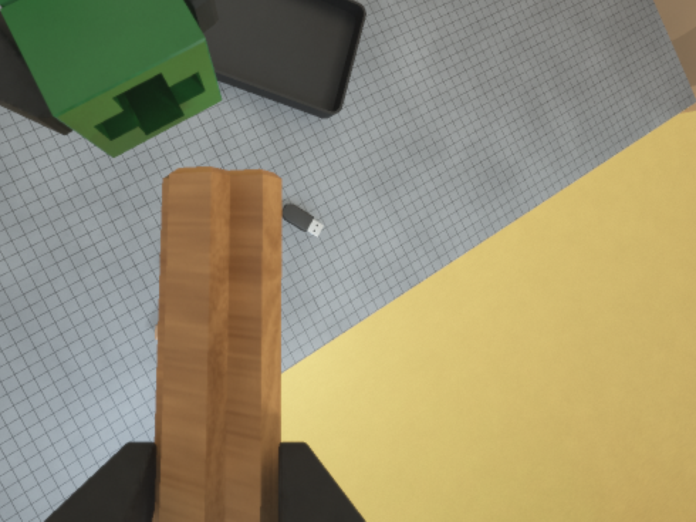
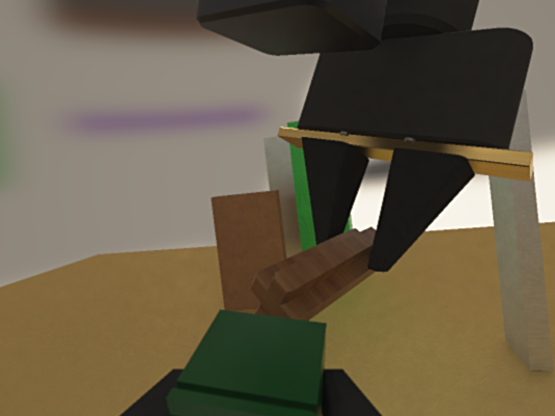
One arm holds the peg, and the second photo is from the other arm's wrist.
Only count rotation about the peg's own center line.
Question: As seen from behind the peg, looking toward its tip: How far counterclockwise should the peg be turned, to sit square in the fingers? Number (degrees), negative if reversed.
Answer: -25
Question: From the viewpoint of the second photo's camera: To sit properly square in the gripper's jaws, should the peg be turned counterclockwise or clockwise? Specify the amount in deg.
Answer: Counterclockwise, 25 deg
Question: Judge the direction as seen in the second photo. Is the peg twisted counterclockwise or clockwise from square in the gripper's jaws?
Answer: Clockwise
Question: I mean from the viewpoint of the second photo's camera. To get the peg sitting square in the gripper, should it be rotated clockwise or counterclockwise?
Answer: Counterclockwise
